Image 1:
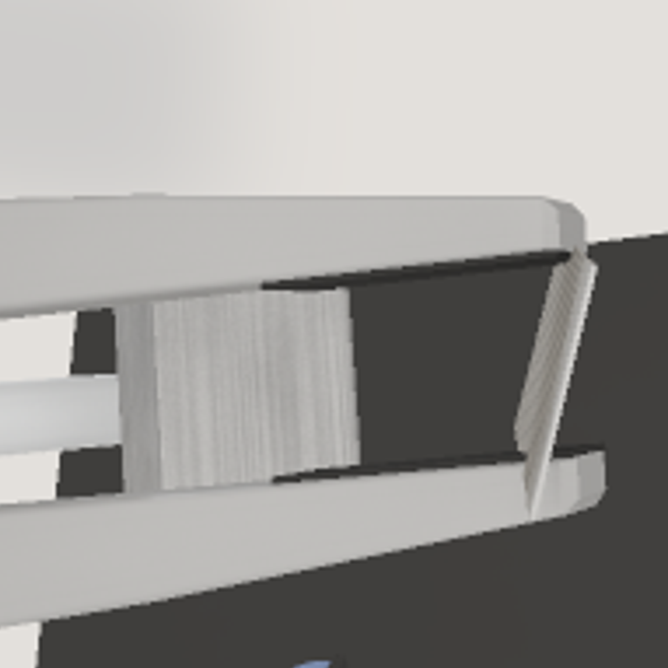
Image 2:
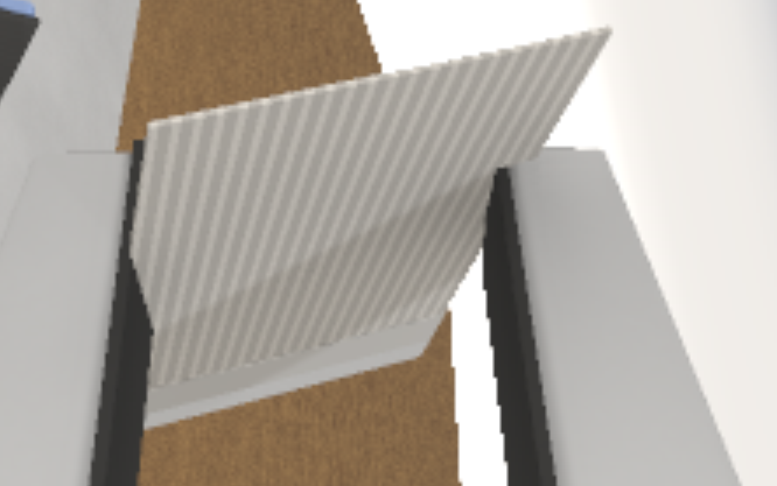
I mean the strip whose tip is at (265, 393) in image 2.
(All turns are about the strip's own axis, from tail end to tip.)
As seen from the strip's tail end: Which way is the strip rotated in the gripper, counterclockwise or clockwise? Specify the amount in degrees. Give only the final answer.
counterclockwise, 17.6°
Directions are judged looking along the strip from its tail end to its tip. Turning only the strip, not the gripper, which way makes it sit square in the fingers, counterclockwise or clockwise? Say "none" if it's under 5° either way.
clockwise
